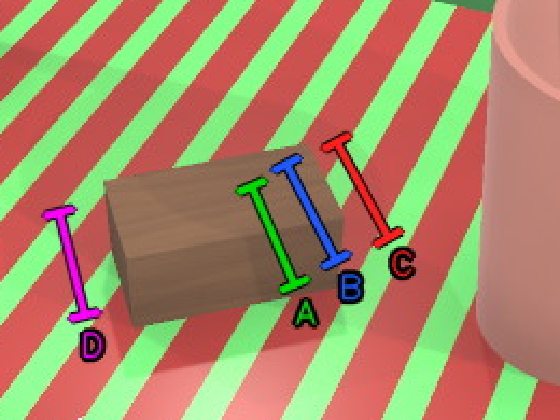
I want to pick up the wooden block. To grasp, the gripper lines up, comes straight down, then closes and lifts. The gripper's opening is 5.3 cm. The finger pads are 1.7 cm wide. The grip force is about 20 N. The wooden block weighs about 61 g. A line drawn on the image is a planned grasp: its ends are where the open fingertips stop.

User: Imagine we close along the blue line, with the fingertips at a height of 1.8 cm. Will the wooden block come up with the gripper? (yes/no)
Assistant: yes
